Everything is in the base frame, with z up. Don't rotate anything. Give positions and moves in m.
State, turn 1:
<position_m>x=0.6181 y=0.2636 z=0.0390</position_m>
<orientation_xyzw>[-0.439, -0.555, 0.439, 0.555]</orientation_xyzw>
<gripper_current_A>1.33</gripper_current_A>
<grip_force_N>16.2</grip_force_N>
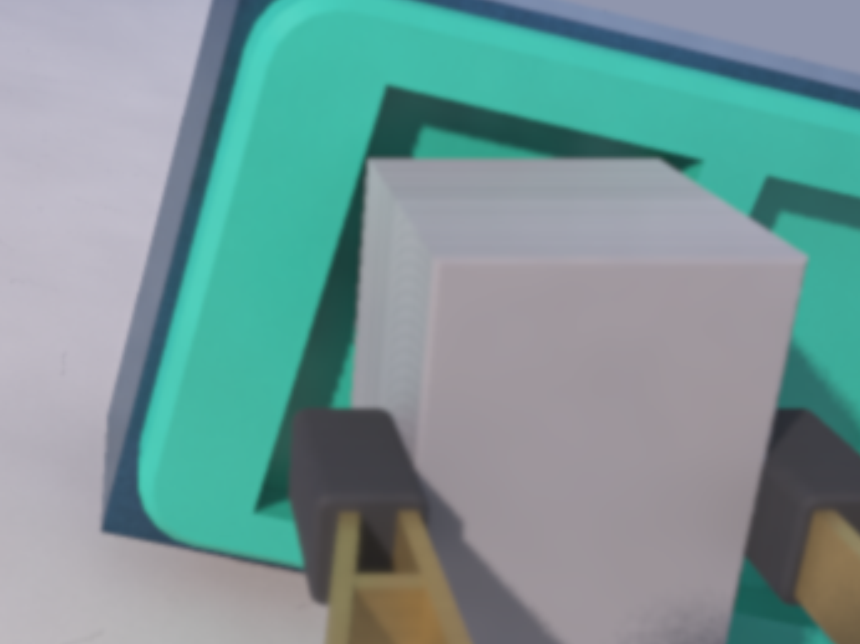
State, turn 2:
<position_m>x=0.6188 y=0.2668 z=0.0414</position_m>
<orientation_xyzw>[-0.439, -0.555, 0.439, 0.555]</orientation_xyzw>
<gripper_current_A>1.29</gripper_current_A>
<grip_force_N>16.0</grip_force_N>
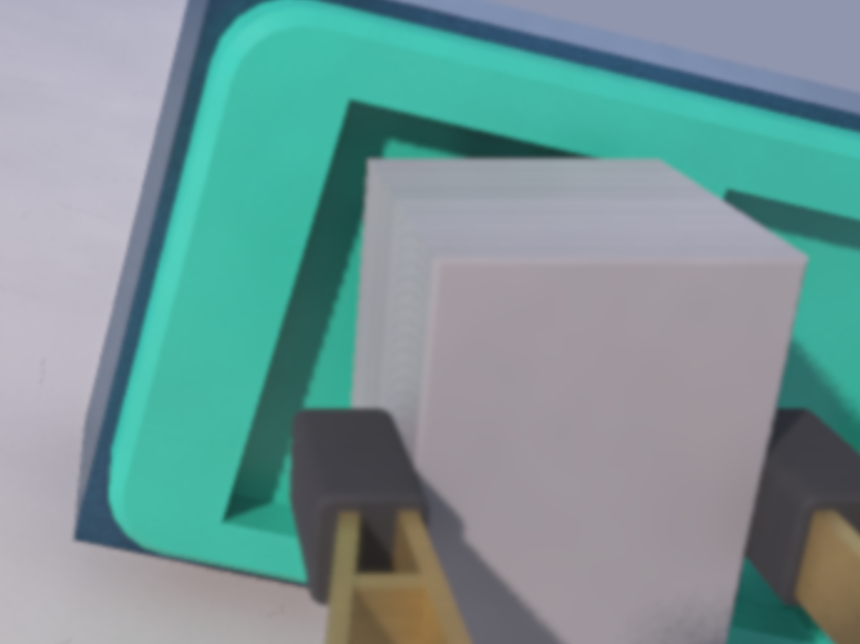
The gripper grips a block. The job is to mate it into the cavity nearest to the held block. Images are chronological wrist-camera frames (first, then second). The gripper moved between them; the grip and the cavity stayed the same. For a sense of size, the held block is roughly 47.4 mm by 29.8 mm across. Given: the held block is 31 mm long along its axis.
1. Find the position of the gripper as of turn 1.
x=0.6181 y=0.2636 z=0.0390
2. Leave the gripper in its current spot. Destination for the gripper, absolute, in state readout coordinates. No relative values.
x=0.6188 y=0.2668 z=0.0414
